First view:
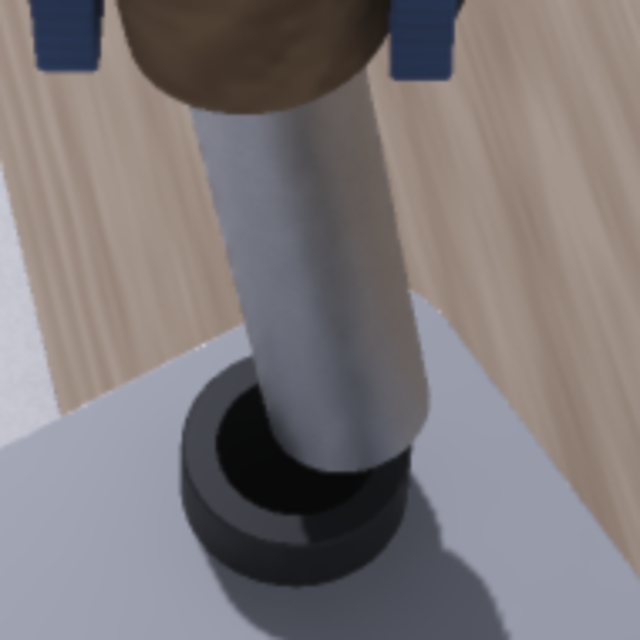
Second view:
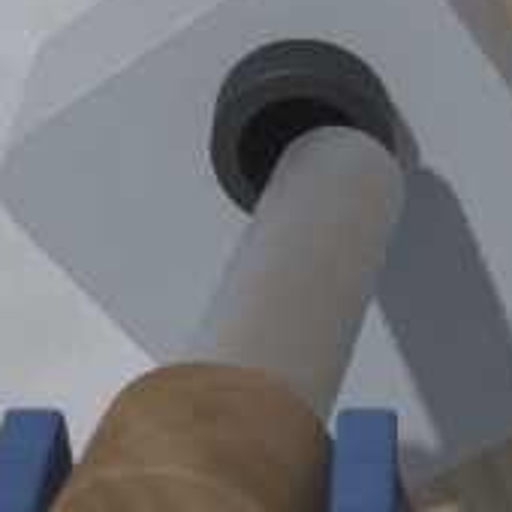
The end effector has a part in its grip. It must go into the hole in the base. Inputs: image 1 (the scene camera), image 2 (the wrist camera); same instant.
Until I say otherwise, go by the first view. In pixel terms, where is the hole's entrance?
[296, 444]
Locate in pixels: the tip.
[350, 409]
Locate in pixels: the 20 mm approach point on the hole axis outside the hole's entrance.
[302, 343]
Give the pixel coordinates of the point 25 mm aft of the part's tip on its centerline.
[316, 259]
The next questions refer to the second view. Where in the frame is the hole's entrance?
[302, 155]
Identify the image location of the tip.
[341, 184]
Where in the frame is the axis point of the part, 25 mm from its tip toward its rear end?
[300, 282]
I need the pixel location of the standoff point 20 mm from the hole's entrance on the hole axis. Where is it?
[297, 240]
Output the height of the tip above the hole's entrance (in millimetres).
7.5
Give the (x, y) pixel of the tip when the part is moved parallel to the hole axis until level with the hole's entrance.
[342, 154]
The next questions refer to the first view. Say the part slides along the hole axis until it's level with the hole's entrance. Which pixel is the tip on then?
[347, 446]
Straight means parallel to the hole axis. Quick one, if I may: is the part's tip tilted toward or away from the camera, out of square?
Toward
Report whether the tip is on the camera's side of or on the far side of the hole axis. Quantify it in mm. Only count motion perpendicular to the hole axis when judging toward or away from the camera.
0.2 mm to the far side
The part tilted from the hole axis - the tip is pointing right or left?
Right
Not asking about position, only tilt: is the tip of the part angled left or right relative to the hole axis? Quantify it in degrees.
10° right
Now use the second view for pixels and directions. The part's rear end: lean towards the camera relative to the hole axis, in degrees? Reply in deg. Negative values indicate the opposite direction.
4
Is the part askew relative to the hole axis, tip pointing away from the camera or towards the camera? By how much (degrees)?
4° away
